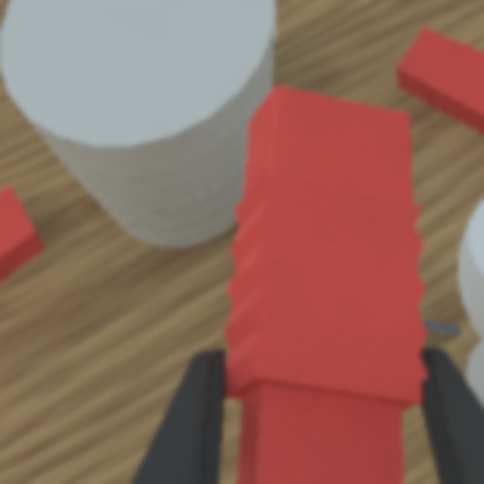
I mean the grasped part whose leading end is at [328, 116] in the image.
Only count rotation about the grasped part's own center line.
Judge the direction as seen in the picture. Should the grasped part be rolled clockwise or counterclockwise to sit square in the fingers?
counterclockwise

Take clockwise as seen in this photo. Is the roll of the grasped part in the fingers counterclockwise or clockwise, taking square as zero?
clockwise

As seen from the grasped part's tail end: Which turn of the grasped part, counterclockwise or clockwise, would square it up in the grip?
counterclockwise
